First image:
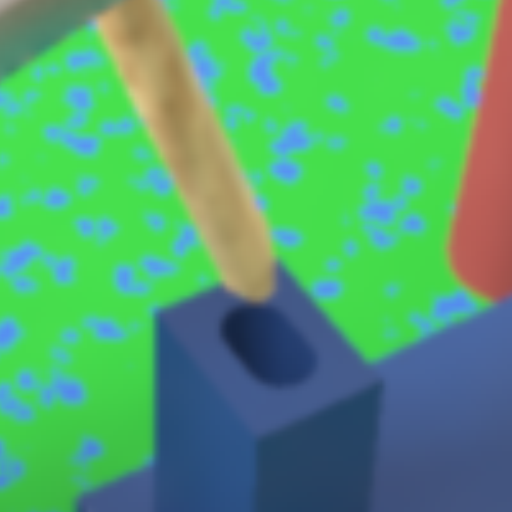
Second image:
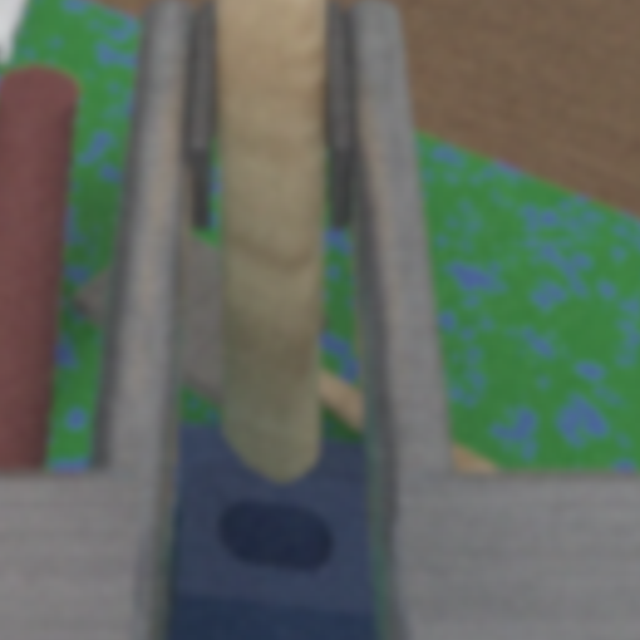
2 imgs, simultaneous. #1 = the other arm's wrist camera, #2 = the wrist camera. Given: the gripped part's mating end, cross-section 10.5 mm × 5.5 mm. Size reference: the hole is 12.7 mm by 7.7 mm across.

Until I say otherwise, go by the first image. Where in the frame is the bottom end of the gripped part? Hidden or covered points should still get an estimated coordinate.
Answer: (257, 278)

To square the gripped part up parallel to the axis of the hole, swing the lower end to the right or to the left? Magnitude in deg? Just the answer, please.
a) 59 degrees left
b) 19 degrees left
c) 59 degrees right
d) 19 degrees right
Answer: b

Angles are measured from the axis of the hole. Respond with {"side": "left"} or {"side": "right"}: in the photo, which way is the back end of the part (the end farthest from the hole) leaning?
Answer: {"side": "left"}

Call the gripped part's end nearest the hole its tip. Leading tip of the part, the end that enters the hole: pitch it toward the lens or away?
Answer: Toward the lens

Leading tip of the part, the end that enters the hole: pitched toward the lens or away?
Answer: Away

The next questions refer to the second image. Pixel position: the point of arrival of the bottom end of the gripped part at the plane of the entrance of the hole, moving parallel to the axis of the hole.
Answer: (258, 535)

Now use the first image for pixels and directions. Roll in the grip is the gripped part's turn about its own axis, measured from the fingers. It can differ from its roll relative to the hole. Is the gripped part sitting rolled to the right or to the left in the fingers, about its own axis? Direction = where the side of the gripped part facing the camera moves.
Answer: Left

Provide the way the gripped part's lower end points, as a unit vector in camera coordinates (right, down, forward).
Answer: [0.30, 0.75, 0.59]

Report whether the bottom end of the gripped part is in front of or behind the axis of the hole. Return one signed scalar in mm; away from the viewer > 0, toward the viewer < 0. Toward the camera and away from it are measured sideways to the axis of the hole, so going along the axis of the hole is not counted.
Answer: 1.4

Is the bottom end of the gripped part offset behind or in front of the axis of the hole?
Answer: Behind

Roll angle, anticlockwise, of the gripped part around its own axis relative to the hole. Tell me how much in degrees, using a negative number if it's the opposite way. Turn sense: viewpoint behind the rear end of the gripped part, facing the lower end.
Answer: -25

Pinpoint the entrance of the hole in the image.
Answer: (268, 344)

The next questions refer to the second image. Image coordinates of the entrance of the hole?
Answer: (275, 534)

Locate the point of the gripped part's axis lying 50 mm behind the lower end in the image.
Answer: (270, 115)

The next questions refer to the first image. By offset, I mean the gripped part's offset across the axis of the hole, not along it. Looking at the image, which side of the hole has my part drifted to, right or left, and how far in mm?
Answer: Left, 1.4 mm

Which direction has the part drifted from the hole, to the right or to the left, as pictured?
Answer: It has drifted to the left.

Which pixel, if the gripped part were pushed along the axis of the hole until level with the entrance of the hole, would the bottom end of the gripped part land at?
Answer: (255, 334)

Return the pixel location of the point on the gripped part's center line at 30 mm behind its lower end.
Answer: (163, 81)

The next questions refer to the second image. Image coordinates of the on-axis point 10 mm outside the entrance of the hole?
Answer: (290, 448)

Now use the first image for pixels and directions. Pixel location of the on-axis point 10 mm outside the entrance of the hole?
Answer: (271, 281)

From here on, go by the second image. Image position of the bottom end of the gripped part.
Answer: (270, 459)

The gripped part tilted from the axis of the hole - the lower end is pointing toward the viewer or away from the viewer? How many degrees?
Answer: Away, 19 degrees

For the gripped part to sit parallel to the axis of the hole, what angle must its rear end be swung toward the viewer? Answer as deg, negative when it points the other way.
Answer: -19
